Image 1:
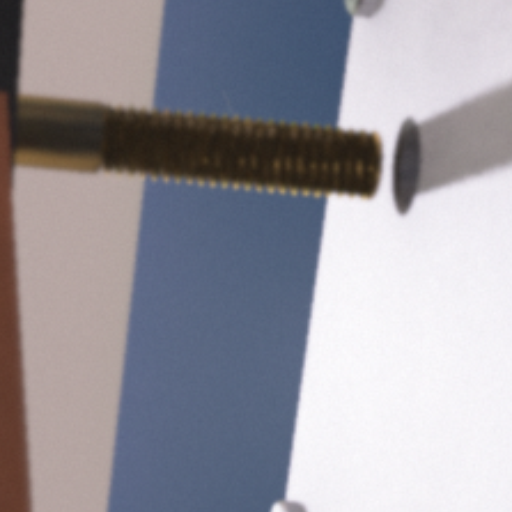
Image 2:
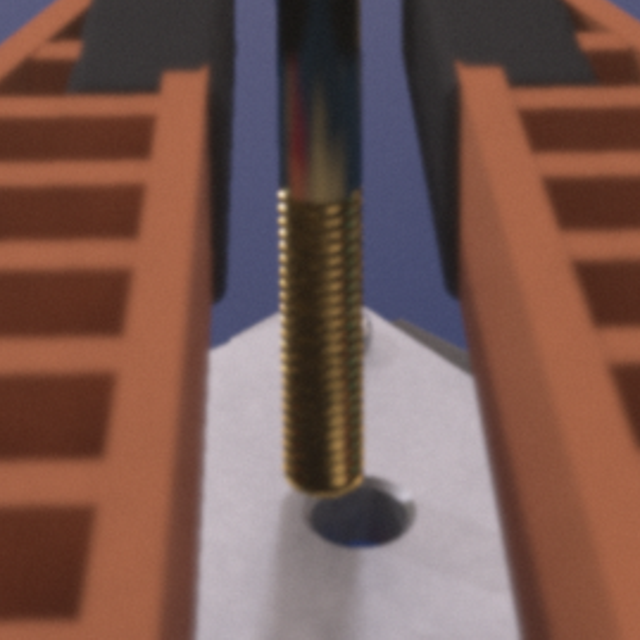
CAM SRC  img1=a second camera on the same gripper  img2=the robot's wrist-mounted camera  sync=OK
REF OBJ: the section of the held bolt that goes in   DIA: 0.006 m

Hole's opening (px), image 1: [405, 166]
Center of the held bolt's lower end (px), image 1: [374, 165]
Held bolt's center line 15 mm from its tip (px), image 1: [194, 147]
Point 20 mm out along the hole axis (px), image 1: [160, 141]
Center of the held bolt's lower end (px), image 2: [323, 474]
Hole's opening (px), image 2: [359, 510]
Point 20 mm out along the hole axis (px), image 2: [357, 255]
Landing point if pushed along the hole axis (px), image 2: [323, 495]
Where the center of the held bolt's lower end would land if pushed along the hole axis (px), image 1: [395, 167]

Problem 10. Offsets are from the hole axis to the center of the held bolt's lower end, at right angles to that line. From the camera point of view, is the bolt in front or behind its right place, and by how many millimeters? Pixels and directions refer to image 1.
Behind, 3.0 mm

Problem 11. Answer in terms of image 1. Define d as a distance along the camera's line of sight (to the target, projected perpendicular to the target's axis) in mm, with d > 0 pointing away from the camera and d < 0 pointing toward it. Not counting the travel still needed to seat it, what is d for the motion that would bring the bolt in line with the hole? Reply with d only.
-3.0
